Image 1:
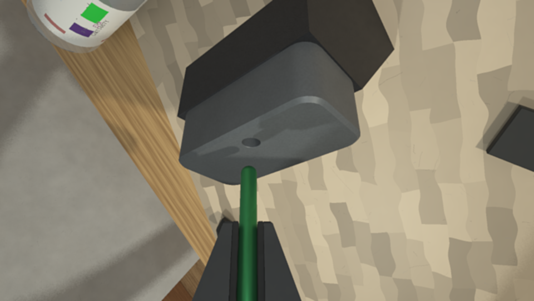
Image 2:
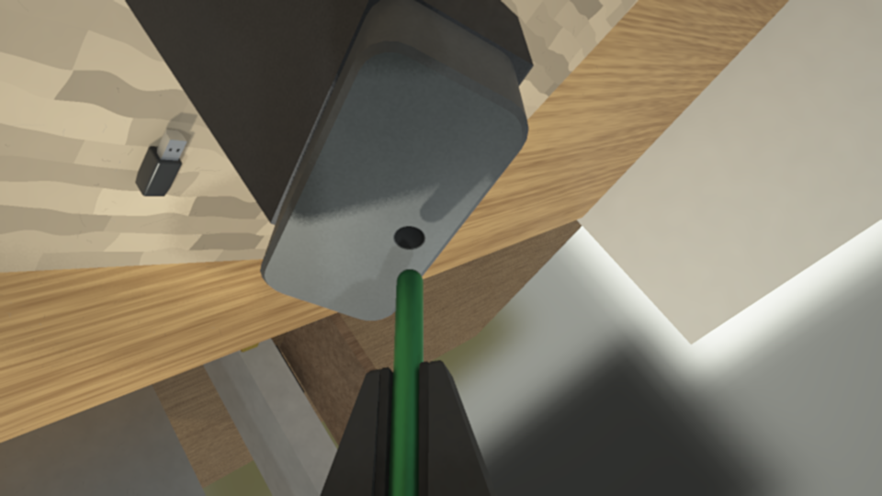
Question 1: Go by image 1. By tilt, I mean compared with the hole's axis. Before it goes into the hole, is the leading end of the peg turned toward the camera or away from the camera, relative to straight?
away
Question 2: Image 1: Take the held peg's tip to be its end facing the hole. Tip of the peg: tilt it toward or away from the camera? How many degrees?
Toward, 9°
